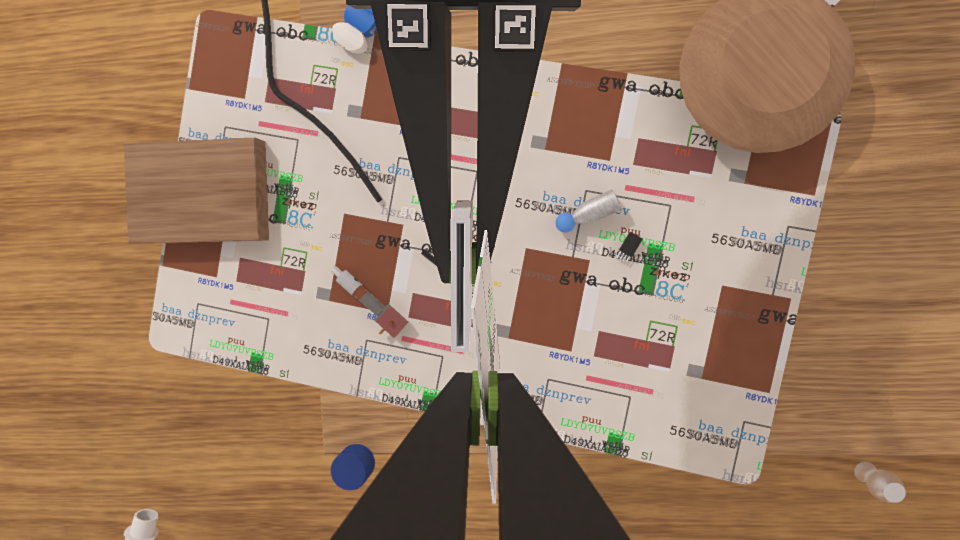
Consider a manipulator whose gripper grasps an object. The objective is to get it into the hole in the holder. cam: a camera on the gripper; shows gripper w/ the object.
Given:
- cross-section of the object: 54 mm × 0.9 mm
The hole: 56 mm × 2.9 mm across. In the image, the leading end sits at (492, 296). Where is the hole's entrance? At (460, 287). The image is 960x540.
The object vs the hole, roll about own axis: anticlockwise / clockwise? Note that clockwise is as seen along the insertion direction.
anticlockwise

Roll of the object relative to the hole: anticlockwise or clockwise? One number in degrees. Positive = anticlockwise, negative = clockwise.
6

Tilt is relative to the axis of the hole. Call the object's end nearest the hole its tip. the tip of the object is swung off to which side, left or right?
right

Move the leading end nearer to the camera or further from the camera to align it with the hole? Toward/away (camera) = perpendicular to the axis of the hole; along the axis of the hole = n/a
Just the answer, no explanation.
further

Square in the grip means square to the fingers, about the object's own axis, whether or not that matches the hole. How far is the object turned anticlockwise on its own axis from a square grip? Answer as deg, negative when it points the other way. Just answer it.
6

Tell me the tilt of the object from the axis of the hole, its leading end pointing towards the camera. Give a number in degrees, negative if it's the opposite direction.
-1

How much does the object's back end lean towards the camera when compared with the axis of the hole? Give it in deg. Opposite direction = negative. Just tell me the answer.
1
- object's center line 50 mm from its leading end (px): (488, 349)
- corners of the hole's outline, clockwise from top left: (456, 223), (463, 223), (463, 346), (456, 346)
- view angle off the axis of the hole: 20°
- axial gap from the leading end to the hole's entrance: 0.0193 m
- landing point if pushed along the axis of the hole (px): (492, 281)
